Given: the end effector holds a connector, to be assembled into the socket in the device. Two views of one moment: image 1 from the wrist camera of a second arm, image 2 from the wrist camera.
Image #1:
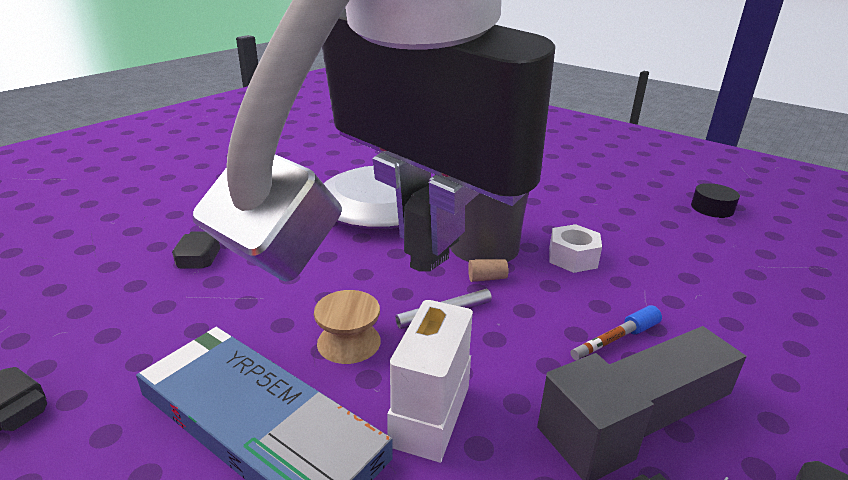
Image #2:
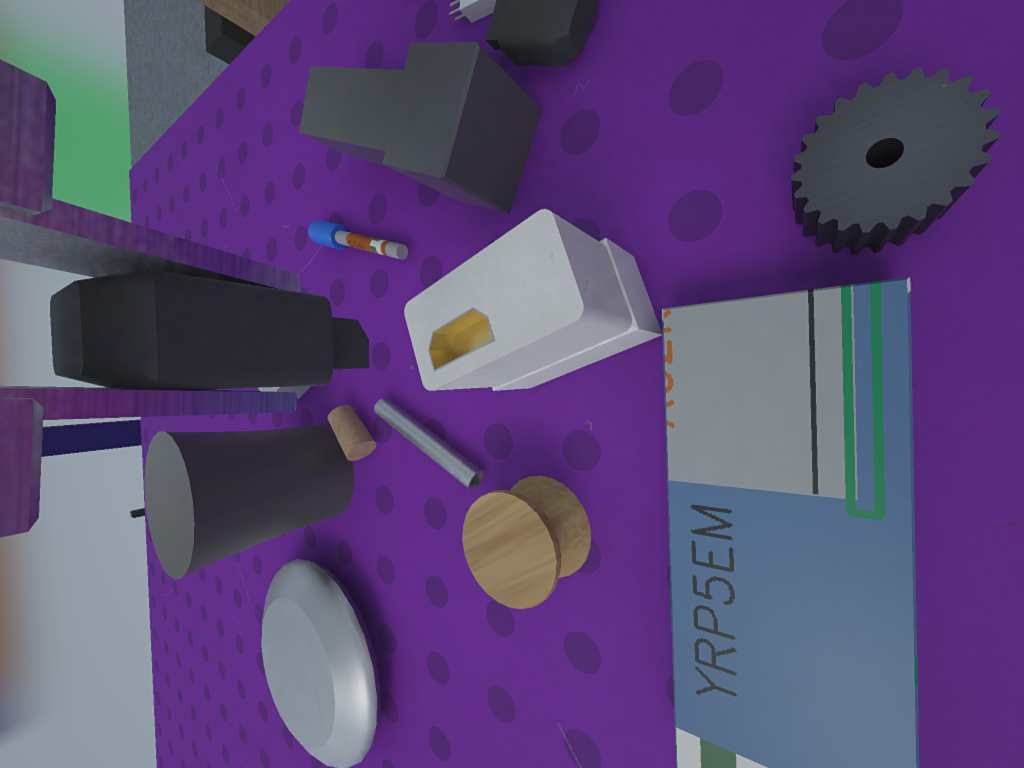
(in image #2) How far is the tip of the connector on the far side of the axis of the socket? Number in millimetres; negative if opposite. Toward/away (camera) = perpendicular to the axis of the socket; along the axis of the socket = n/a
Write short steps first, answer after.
Image #2: tip at (336, 345), socket at (457, 338)
Image #1: tip at (431, 261), socket at (432, 321)
Let g be the gap along the axis, d the offset away from image #2's camera, and s the offset downward in image #2
s ≈ 3.8 mm
In image #2 it looks 25.1 mm out along the axis: 0.68 g + 0.74 d - 0.02 s = 25.1
In image #1 it looks -1.4 mm across the axis (right is positive): 0.66 d - 0.75 s = -1.4
Solving: g = 34.6 mm, d = 2.2 mm
So: 2.2
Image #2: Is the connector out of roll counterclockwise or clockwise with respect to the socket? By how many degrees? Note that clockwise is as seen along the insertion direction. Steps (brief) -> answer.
Across its tip, its midline runs from (336, 322) to (337, 368)
Matched to the socket, that would run from (331, 324) to (341, 367)
So it's rolled about 20° clockwise
So: Clockwise, 20 degrees
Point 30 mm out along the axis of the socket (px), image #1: (434, 274)
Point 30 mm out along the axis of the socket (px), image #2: (363, 330)
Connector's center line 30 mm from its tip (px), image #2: (155, 336)
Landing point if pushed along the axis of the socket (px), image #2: (450, 351)
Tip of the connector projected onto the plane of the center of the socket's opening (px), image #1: (430, 316)
